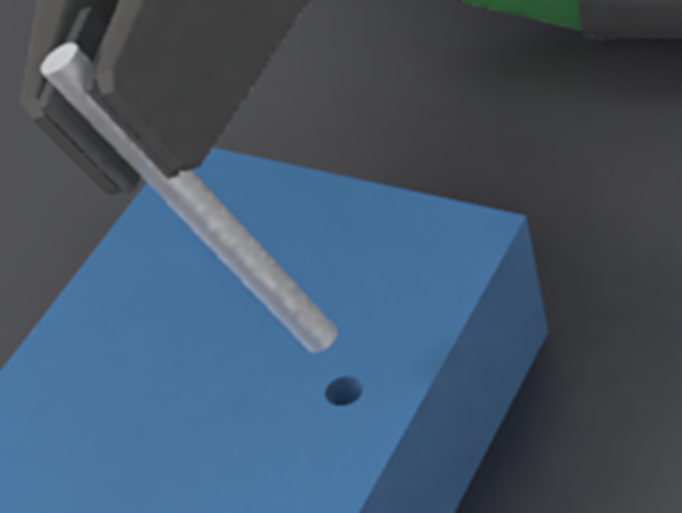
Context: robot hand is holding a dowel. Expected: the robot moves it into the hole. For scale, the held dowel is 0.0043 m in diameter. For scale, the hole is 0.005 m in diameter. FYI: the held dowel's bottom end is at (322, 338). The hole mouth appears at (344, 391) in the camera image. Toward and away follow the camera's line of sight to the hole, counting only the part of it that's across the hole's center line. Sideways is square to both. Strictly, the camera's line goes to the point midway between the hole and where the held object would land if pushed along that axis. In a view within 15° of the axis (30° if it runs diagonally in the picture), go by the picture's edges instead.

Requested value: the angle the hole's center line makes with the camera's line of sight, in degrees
41.4°

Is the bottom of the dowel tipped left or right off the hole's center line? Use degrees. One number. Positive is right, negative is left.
18.6

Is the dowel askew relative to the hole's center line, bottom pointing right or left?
right

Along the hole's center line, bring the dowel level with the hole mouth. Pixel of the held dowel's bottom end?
(342, 392)

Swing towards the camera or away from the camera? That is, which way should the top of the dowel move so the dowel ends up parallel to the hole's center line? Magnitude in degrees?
towards, 9.6°

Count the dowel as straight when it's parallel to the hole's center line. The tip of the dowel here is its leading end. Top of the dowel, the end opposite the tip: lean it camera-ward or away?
Camera-ward

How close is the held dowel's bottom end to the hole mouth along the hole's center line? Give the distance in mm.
10.7 mm

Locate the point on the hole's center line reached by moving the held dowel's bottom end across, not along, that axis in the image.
(323, 337)

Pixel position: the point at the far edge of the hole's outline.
(339, 377)

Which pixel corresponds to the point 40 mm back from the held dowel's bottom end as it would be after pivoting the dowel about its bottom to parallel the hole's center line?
(226, 82)

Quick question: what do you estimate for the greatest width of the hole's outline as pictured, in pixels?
39 px

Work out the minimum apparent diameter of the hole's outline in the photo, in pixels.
29 px

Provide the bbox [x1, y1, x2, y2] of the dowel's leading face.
[307, 324, 337, 352]

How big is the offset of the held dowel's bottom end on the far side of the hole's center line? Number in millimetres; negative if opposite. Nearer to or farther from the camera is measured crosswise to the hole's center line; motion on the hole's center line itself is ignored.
-0.1

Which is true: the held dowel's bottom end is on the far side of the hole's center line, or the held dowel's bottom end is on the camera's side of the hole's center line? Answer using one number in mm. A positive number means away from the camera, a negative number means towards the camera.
-0.1
